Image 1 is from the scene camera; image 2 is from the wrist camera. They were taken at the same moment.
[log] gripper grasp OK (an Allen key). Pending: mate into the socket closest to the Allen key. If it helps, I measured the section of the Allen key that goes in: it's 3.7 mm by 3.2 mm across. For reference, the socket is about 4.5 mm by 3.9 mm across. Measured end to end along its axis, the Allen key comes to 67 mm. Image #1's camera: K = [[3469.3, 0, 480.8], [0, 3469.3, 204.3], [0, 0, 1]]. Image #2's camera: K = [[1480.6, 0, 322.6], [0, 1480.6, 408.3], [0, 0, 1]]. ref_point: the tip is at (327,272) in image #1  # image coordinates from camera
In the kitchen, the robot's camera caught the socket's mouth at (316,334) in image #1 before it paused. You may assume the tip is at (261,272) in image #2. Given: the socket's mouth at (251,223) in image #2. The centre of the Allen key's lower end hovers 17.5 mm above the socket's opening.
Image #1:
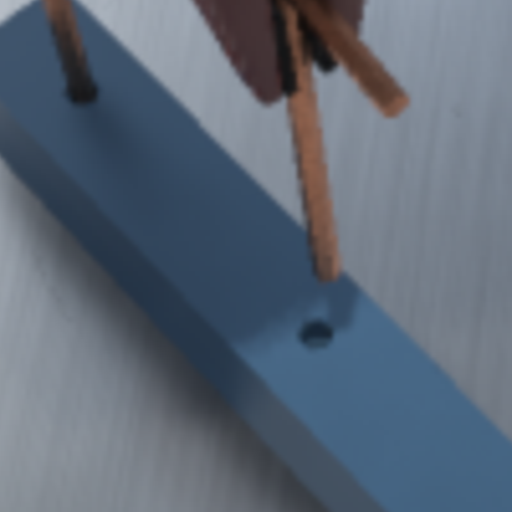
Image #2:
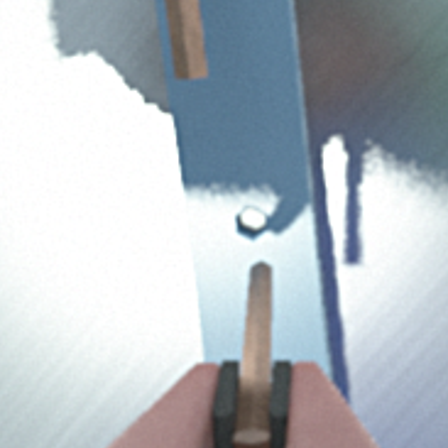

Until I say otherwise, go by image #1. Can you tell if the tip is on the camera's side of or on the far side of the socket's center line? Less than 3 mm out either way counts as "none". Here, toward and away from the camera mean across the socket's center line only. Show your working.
Image #1: tip at (327,272), socket at (316,334)
Image #2: tip at (261,272), socket at (251,223)
Let g be the gap along the axis, d the offset away from image #1's camera, and s the offset to the right in image #1
s ≈ 2.9 mm
In image #1 it looks 7.4 mm out along the axis: 0.5 g + 0.86 d - 0.01 s = 7.4
In image #2 it looks 6.1 mm out along the axis: 0.23 g - 0.95 d + 0.21 s = 6.1
Solving: g = 17.5 mm, d = -1.5 mm
So: none
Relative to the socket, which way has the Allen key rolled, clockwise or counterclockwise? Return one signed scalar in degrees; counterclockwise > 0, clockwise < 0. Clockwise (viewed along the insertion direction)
-5
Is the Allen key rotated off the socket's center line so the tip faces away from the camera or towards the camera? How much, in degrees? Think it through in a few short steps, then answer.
If it were straight, the Allen key would be seen about 31° from end-on
It's seen about 32° from end-on
Its rear end leans 32 - 31 = 1° away from the camera, so its tip points towards the camera
So: towards, 1°
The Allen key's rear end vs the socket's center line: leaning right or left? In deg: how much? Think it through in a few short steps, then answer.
Tip at (327,272)
50 mm back along its center line: (293,49)
If it were straight, that would be at (285,53)
The difference has a component of 9.0 px right
At about 8.66 px/mm, that's 9.0 / 8.66 = 1.0 mm
Its rear end leans asin(1.0 / 50) = 1° that way, so its tip points left
So: right, 1°
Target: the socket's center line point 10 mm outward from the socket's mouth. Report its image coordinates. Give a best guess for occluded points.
(308,296)
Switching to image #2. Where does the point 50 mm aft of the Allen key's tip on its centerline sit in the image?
(254,398)
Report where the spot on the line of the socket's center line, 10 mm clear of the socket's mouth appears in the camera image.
(248,240)
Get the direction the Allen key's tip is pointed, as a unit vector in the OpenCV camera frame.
[-0.03, -0.35, 0.94]
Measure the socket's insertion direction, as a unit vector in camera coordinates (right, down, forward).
[0.00, -0.34, 0.94]
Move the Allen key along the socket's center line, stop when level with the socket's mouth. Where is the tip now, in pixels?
(265,241)
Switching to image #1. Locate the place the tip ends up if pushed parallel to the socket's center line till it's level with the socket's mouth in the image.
(340,340)
